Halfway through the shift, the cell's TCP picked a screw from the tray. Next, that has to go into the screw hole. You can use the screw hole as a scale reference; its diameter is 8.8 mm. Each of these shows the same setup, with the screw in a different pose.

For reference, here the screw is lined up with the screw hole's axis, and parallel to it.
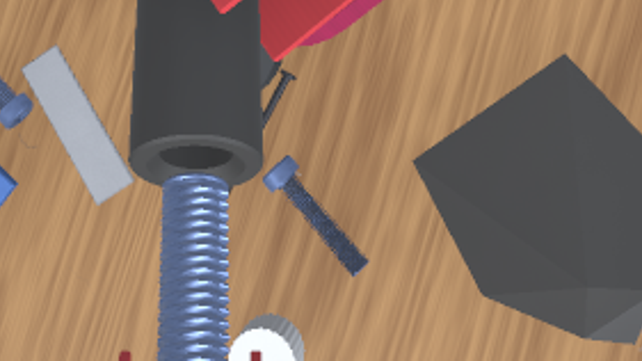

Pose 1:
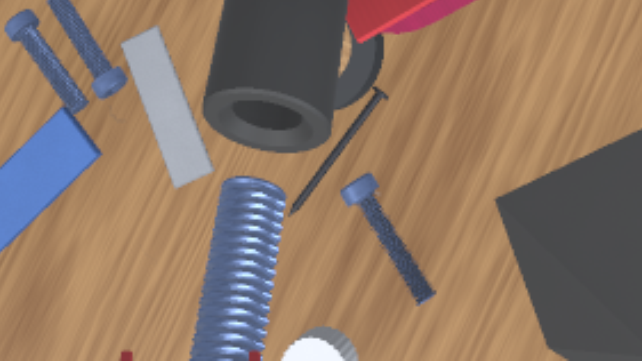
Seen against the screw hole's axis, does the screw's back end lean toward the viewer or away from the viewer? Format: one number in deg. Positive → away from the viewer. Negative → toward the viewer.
0

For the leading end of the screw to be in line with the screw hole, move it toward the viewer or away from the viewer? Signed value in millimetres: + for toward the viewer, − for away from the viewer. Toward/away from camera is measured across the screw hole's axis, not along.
0.0

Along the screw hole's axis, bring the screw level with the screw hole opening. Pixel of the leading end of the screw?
(265, 124)

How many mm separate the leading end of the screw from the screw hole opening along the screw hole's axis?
8.3 mm

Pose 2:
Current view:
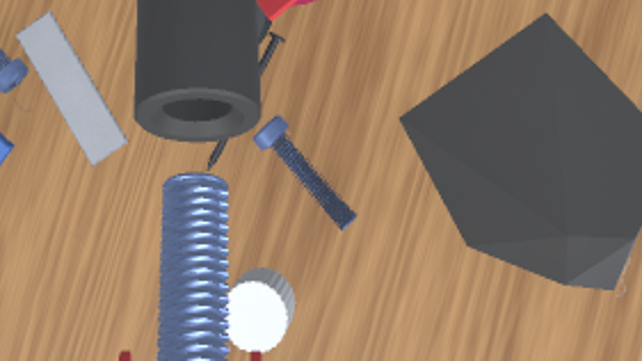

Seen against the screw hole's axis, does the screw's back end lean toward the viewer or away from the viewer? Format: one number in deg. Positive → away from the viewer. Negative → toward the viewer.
-2

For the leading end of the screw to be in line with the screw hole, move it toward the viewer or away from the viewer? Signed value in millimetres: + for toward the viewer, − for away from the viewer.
-4.1

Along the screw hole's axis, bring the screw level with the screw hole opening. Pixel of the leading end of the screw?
(195, 104)

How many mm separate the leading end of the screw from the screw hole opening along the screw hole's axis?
9.8 mm
